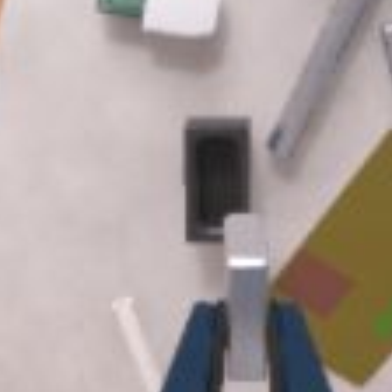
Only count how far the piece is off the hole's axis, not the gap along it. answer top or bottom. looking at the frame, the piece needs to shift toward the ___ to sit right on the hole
bottom
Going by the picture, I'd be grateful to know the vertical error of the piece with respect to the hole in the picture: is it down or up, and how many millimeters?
Up, 6.3 mm
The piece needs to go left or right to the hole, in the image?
Left
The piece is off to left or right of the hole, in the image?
Right
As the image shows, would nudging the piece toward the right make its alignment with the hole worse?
Yes
